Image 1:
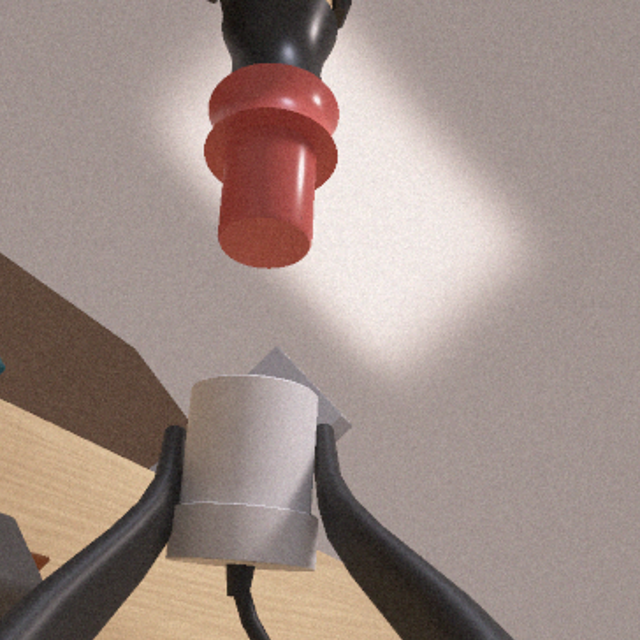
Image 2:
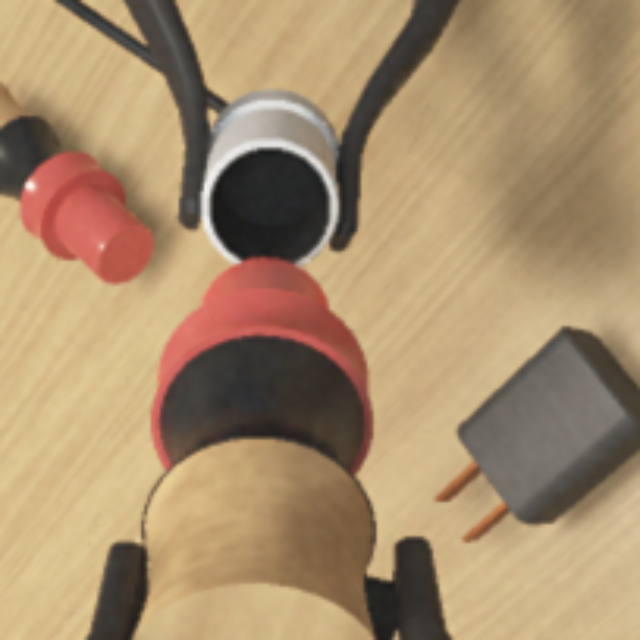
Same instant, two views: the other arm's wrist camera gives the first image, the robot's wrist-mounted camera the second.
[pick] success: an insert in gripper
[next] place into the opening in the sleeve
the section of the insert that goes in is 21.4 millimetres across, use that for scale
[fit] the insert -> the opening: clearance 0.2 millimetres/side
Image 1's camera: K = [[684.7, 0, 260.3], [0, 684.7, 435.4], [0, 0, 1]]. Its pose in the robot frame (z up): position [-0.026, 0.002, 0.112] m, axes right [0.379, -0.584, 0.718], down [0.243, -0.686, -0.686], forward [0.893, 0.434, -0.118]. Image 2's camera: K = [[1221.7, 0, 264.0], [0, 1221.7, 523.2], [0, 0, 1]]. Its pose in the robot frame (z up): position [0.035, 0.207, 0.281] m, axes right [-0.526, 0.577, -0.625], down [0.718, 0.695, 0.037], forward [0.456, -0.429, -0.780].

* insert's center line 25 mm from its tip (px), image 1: (271, 151)
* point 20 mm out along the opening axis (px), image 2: (268, 244)
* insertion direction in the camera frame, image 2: [0.02, -0.53, 0.85]
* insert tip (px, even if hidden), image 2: (265, 316)
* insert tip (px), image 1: (264, 244)
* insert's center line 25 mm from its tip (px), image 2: (263, 391)
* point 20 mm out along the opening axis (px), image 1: (262, 302)
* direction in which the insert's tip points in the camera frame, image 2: [0.01, -0.58, 0.81]
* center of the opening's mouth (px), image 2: (269, 209)
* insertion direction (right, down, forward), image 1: [-0.08, 0.97, -0.23]
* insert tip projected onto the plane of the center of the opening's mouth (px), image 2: (268, 242)
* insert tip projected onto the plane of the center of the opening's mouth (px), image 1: (251, 402)
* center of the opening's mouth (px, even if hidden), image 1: (254, 394)

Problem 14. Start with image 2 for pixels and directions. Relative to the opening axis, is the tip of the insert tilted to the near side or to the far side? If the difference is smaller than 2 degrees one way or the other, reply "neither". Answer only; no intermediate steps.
near side

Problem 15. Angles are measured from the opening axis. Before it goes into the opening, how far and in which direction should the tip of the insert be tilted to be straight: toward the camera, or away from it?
4° away from the camera

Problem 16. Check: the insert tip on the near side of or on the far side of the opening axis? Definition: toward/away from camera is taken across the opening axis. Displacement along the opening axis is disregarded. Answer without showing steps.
far side

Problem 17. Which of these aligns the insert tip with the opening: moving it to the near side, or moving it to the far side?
near side
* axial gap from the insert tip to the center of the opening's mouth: 36.9 mm

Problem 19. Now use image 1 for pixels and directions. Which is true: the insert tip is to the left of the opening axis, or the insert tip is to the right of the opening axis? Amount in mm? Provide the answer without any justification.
0.5 mm left
